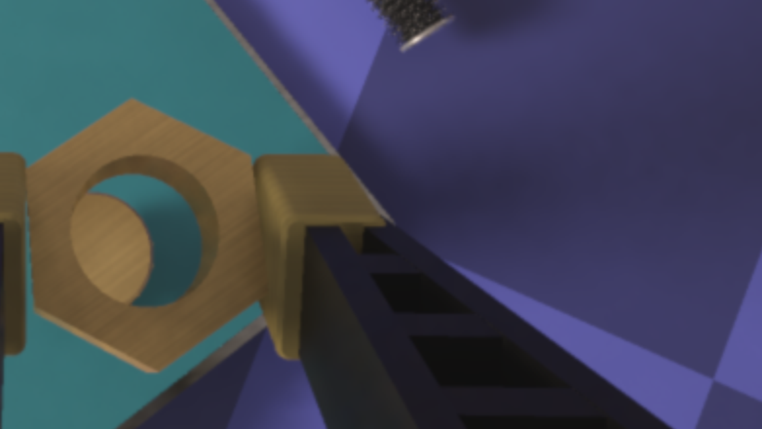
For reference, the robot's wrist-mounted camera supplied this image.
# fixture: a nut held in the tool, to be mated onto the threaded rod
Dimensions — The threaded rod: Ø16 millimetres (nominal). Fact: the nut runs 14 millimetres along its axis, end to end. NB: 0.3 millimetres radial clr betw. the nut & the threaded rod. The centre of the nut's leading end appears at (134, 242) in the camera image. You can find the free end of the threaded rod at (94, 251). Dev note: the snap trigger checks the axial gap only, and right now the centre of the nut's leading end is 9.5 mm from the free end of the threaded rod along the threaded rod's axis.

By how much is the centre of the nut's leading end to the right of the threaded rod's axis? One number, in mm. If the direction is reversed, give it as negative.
4.4
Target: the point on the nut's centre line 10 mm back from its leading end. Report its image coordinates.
(141, 233)
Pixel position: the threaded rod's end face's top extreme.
(92, 194)
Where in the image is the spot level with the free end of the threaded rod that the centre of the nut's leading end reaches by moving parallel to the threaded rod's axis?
(128, 250)
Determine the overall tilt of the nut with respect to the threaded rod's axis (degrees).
0
